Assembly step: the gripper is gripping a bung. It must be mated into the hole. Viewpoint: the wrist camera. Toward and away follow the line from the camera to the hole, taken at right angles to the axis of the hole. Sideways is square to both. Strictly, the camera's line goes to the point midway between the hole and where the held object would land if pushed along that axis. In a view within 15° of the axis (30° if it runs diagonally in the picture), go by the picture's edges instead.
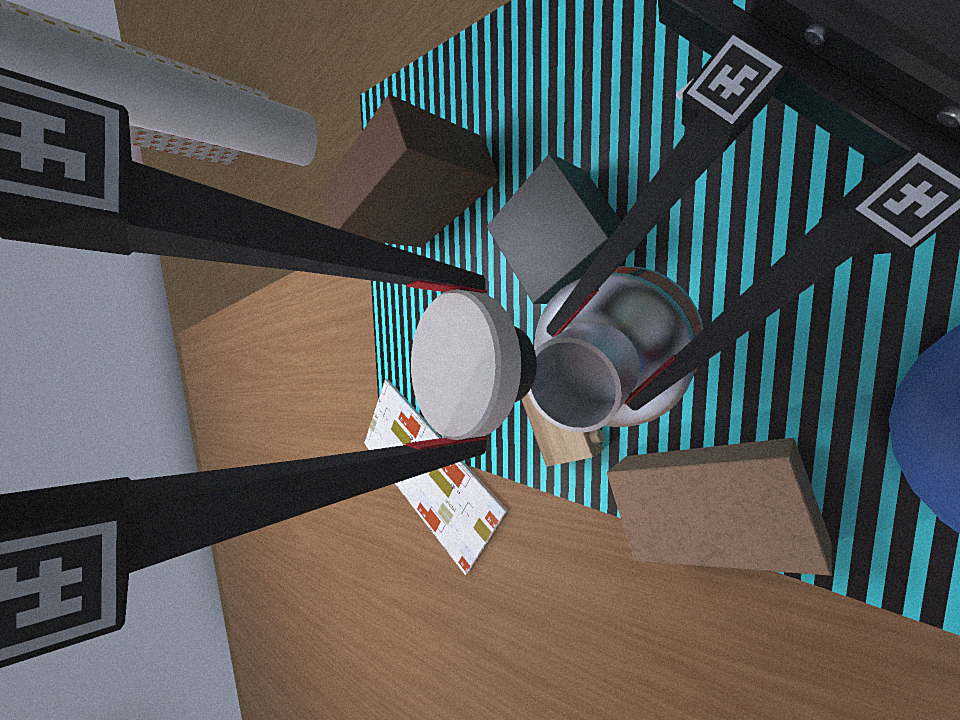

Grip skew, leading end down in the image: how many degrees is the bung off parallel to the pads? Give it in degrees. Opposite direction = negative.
0
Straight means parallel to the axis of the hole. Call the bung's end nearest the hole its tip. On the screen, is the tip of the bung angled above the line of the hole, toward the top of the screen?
No
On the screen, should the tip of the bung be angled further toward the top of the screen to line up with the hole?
Yes
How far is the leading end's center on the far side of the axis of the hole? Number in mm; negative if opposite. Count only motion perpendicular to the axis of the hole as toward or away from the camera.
3.7
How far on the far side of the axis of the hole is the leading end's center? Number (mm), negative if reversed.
3.7
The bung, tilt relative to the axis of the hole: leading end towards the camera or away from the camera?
towards
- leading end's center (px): (507, 364)
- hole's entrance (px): (569, 386)
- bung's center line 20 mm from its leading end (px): (457, 364)
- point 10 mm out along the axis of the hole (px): (557, 396)
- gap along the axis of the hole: 16.3 mm
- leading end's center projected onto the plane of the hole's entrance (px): (531, 350)
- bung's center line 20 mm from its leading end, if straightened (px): (471, 386)
